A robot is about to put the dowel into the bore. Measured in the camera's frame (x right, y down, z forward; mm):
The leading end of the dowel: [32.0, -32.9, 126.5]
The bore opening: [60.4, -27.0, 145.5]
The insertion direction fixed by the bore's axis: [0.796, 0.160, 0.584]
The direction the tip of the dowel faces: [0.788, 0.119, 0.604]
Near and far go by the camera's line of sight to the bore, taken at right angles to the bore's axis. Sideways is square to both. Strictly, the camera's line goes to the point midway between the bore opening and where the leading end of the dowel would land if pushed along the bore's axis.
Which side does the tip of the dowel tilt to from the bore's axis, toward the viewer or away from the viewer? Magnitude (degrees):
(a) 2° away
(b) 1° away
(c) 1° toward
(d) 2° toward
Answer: a
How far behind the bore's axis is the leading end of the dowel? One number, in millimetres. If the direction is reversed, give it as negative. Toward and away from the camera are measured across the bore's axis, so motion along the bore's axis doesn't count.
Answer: 1.5
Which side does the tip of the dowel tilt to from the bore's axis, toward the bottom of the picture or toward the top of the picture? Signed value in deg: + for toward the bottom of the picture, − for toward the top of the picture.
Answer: -1
